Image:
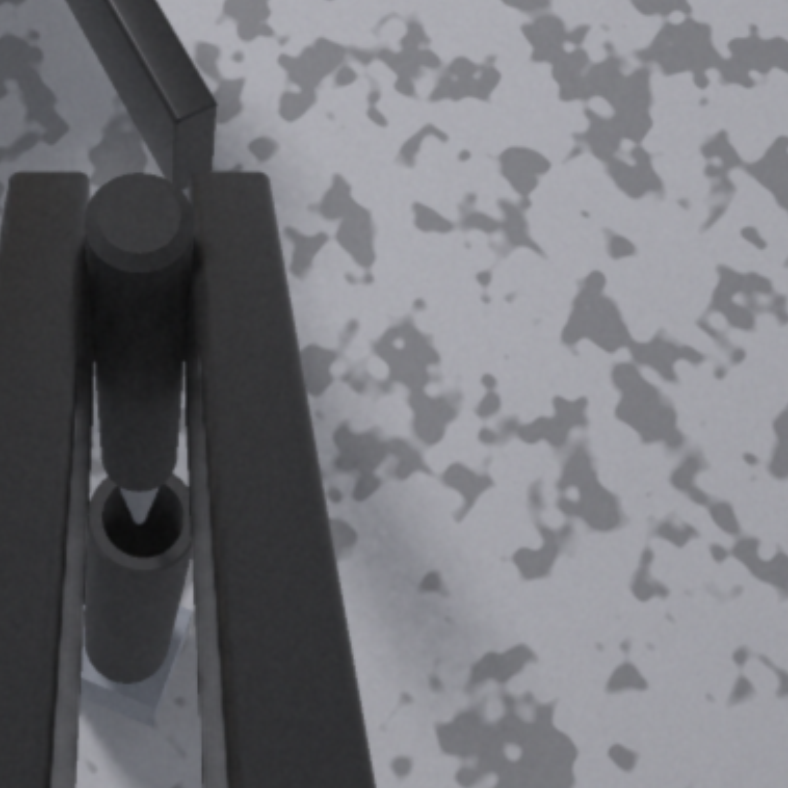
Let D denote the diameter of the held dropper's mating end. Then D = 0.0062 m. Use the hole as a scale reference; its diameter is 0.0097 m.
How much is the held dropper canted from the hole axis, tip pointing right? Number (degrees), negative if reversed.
+2
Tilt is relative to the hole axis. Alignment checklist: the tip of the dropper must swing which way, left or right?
left
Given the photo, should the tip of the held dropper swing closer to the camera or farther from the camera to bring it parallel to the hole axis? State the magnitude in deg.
2 deg closer
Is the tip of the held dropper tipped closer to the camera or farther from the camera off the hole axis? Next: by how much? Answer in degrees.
2 deg farther
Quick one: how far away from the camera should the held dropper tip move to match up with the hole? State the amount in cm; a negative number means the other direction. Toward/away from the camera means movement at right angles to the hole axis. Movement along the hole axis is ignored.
+0.13
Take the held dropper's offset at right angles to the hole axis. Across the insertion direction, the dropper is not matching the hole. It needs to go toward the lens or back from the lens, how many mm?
Back from the lens, 1.3 mm.
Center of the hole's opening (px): (143, 517)
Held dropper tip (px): (139, 518)
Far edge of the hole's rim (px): (148, 477)
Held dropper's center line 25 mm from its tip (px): (139, 451)
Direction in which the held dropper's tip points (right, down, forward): [0.00, 0.48, 0.88]
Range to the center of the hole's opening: 18.2 cm
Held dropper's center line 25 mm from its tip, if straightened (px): (148, 445)
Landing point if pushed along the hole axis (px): (138, 527)
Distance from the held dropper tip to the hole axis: 0.13 cm
